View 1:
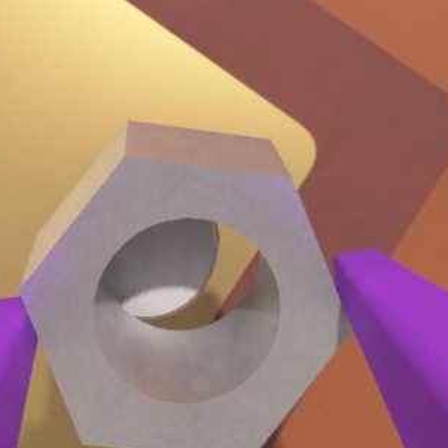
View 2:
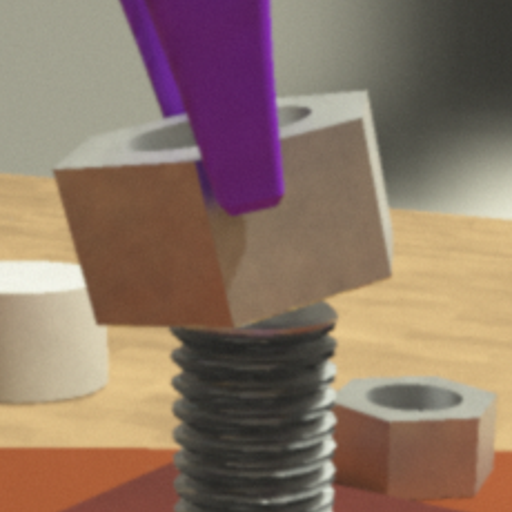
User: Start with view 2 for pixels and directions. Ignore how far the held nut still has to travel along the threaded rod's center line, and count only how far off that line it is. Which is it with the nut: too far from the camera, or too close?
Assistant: Too close to the camera, 5.7 mm.

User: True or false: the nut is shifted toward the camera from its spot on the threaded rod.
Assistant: True

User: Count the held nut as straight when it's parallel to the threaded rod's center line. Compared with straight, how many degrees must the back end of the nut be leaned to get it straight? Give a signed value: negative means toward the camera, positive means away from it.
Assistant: +3.3°

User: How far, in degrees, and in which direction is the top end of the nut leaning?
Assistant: 12.5° to the left

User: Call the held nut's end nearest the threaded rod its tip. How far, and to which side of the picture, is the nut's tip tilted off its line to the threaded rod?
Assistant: 12.5° to the right
